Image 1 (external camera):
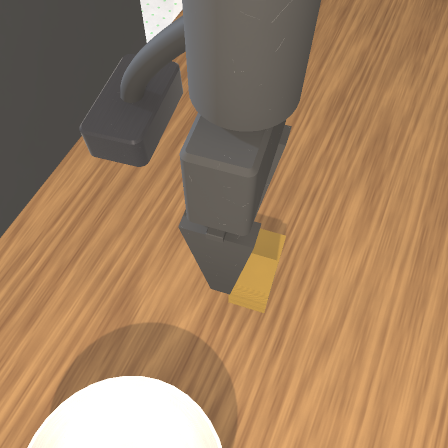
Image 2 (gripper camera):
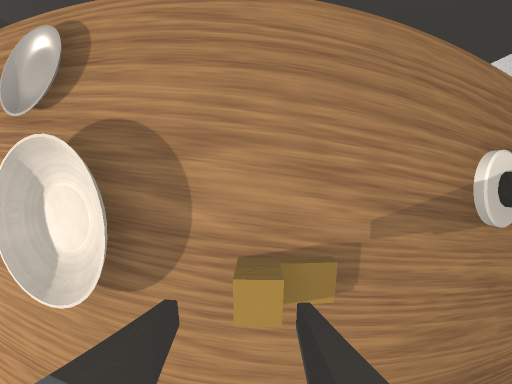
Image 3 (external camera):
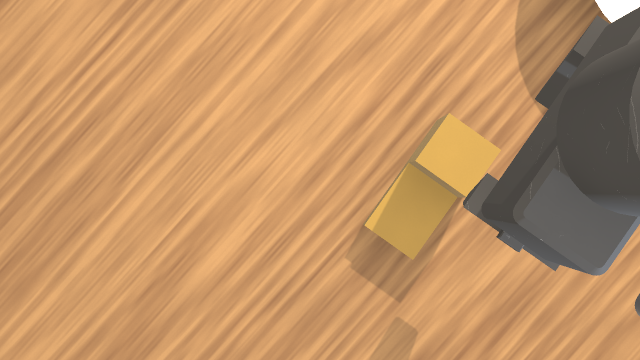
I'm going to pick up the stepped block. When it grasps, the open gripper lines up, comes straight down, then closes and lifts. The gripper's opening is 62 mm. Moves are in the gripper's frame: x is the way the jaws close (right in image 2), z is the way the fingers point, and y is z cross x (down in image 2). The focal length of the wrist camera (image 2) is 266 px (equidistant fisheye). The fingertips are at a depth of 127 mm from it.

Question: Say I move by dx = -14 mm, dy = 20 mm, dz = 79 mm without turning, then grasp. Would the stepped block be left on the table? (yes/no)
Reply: yes
